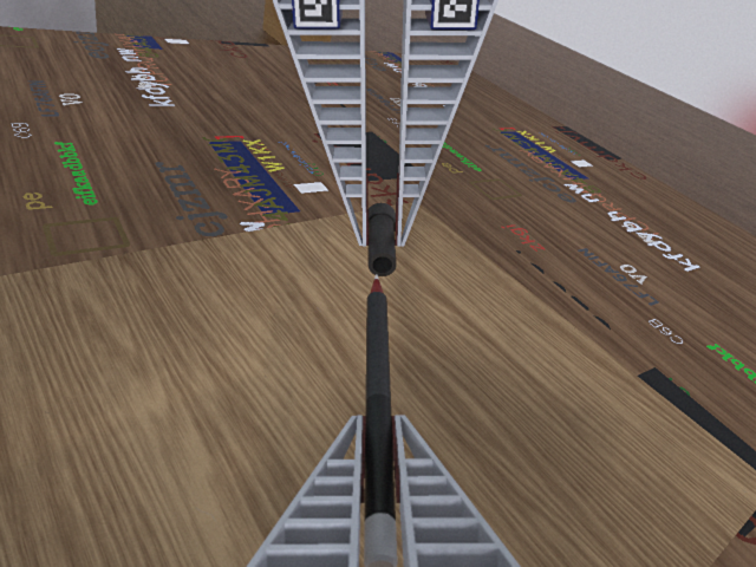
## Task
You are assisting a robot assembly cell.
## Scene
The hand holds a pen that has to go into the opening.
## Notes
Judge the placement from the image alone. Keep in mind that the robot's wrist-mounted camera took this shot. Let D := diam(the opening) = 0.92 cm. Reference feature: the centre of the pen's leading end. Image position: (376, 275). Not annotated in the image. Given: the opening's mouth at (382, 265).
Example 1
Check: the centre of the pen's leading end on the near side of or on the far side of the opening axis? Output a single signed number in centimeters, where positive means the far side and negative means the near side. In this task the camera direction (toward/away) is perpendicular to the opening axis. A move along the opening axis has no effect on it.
-0.3
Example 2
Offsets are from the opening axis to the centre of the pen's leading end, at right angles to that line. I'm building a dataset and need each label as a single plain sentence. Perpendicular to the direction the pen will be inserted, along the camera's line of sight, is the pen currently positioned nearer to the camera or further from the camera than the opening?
It is positioned nearer to the camera.
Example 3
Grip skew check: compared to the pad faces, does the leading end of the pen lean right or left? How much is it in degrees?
0°
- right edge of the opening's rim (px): (392, 264)
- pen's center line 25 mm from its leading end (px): (377, 309)
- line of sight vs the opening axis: 33°
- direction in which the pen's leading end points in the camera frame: [-0.01, -0.58, 0.82]
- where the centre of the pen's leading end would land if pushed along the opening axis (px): (376, 259)
